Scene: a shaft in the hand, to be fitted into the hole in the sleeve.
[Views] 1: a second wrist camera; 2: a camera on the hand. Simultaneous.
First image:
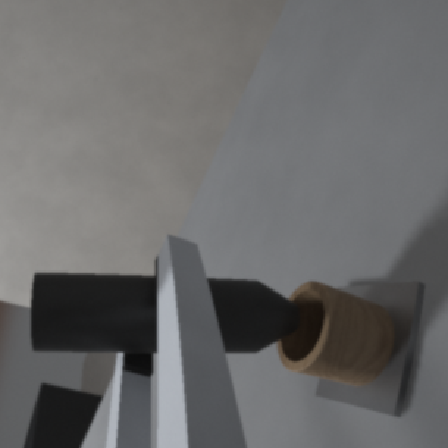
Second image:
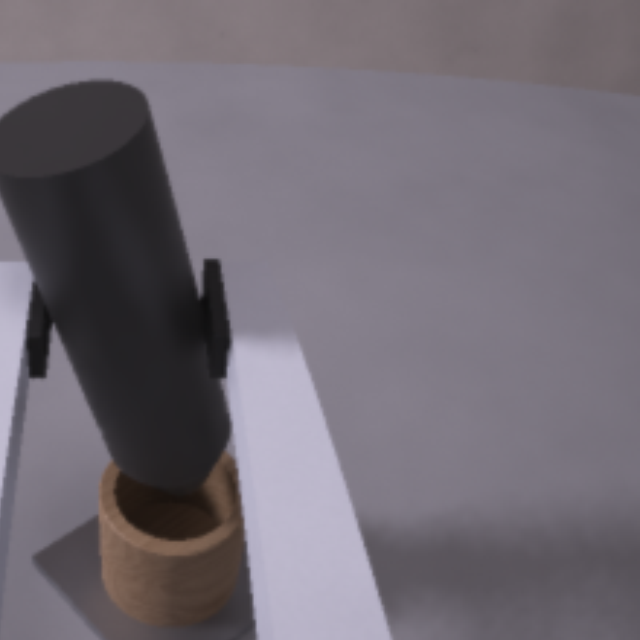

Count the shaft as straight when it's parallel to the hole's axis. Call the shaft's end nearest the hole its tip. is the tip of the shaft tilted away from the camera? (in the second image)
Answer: yes

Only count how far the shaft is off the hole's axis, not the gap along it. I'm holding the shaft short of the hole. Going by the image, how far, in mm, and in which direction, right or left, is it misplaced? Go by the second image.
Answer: 1.3 mm, right

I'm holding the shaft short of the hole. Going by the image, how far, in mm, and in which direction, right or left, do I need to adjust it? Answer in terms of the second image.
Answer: 1.3 mm, left

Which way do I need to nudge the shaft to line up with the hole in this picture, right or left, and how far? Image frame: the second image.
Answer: Left, 1.3 mm

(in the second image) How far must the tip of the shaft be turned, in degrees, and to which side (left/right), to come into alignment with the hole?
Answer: 13.5 degrees, left
